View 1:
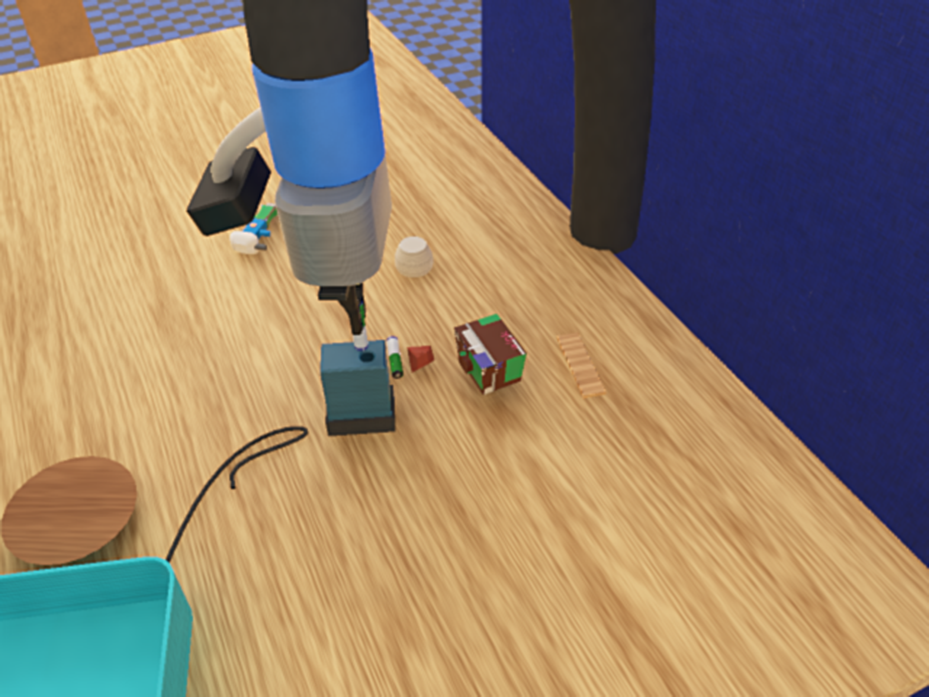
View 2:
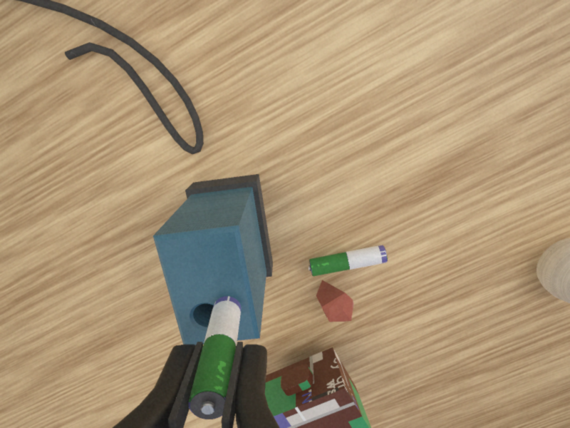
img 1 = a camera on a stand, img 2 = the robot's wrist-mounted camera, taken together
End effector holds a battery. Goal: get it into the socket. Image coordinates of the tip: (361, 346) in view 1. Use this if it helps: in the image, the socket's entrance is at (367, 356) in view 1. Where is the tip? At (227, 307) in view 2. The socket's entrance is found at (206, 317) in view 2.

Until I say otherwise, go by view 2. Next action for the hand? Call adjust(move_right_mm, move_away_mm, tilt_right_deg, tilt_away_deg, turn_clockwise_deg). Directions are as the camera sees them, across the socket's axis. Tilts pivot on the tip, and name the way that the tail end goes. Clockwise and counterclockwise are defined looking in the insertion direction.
adjust(-6.6, 7.9, -2, 1, 0)
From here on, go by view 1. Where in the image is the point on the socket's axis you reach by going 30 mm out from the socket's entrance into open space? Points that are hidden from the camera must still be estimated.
(363, 327)
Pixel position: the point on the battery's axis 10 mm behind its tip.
(360, 336)
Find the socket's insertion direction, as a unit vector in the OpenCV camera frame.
[0.02, 0.72, 0.70]
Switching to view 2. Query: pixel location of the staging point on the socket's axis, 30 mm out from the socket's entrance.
(185, 376)
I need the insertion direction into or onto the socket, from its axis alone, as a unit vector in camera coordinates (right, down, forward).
[0.00, -0.33, 0.94]
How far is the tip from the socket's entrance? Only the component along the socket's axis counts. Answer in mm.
1.4 mm
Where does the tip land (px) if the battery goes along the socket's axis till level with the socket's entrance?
(228, 305)
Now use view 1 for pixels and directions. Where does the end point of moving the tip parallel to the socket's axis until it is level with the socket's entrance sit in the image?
(361, 348)
